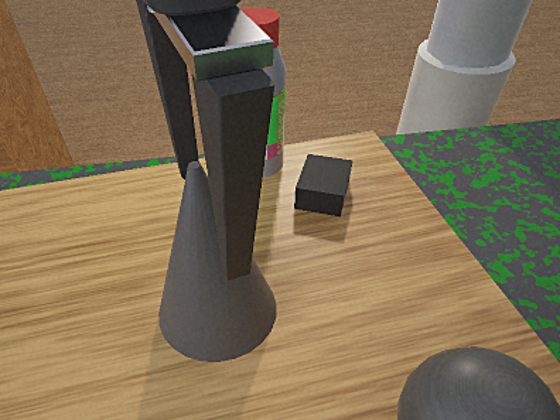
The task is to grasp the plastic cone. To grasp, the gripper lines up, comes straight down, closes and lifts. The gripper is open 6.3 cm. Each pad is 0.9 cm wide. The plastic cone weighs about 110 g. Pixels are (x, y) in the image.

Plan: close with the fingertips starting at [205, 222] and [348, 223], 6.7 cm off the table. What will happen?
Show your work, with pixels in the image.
Way in: a finger hits the plastic cone at [194, 169].
Answer: A finger hits the plastic cone on the way in.
